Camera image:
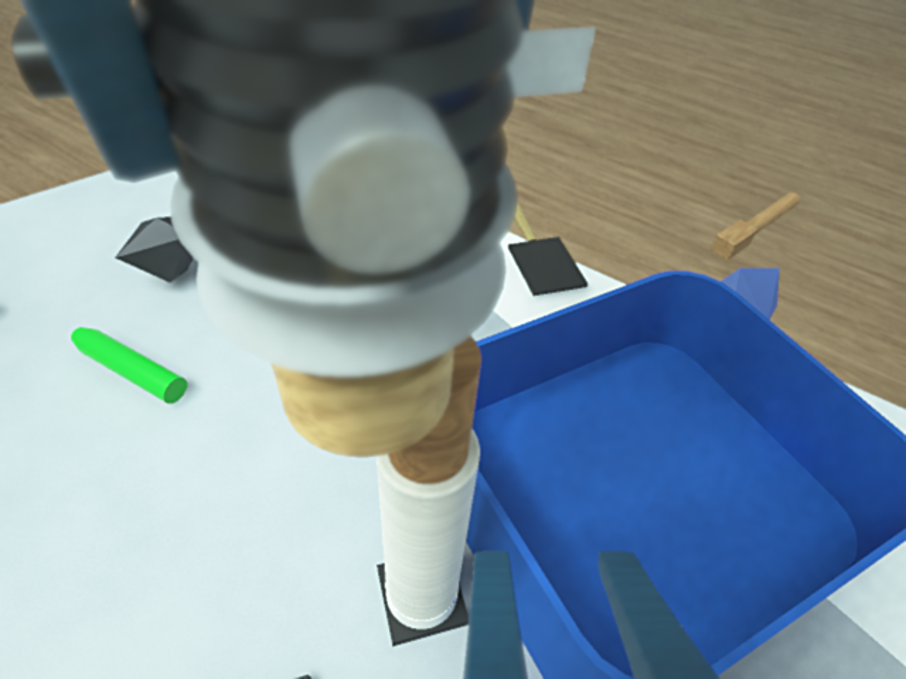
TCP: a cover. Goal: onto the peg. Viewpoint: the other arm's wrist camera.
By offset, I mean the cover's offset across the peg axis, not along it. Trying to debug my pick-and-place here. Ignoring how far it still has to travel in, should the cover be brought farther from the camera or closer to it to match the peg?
Farther
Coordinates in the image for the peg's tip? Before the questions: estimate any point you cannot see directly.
(432, 355)
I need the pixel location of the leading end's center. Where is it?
(367, 385)
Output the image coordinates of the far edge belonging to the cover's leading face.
(368, 324)
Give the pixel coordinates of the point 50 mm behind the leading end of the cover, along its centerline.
(343, 111)
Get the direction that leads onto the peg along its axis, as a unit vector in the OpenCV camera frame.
[-0.05, 0.67, 0.74]
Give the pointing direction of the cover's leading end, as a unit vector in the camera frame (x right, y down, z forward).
[-0.05, 0.67, 0.74]
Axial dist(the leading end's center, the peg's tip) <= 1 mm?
yes
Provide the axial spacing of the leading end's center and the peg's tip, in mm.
0.3 mm
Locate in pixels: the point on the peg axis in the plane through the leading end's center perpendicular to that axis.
(432, 354)
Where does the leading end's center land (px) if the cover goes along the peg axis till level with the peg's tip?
(367, 386)
